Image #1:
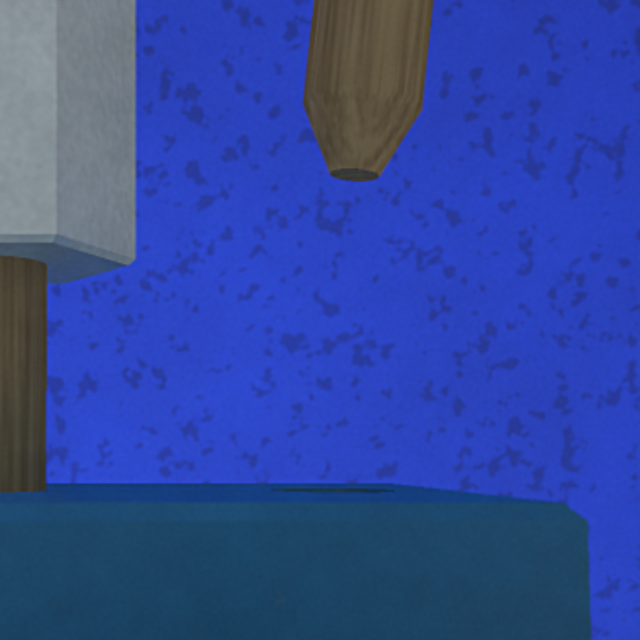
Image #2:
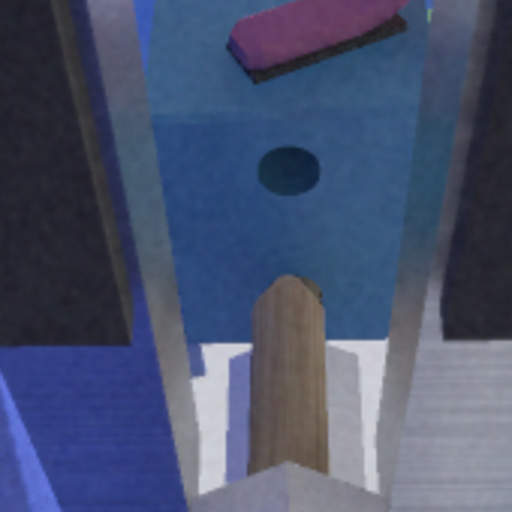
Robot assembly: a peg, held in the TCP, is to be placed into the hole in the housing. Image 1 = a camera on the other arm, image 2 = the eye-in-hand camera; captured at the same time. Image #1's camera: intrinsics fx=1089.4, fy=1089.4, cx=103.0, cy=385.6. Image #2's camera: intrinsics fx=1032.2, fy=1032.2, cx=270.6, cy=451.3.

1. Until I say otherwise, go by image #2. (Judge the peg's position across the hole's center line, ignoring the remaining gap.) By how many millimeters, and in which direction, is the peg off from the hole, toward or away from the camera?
2.1 mm toward the camera

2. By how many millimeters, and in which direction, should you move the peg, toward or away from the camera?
2.1 mm away from the camera

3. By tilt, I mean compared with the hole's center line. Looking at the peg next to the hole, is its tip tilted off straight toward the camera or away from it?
Its tip is tilted off away from the camera.

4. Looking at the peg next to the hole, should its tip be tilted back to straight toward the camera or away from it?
Its tip should be tilted back toward the camera.

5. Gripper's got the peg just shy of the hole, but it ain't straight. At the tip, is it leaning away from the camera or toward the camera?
Away
